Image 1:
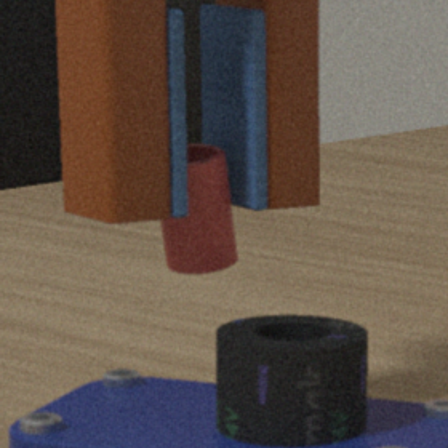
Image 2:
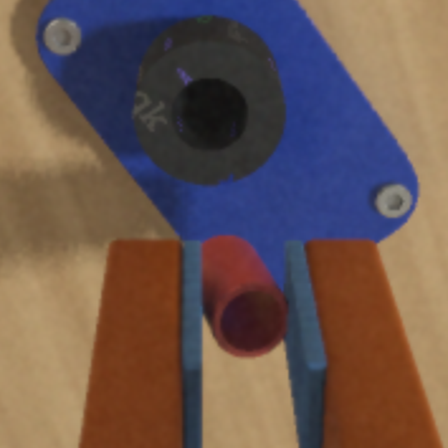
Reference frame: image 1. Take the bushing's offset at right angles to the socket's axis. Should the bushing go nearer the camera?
Yes
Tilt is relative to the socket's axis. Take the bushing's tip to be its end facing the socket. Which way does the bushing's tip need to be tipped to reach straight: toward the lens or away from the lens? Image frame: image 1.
Toward the lens, by 10°.
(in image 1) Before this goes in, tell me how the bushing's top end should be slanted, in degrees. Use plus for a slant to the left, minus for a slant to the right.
-7°
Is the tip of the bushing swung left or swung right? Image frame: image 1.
It's swung right.
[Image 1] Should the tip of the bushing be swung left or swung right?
It should be swung left.
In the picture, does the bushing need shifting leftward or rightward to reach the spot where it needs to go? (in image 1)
It needs shifting rightward.
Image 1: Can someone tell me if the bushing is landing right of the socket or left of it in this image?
It's landing left of it.
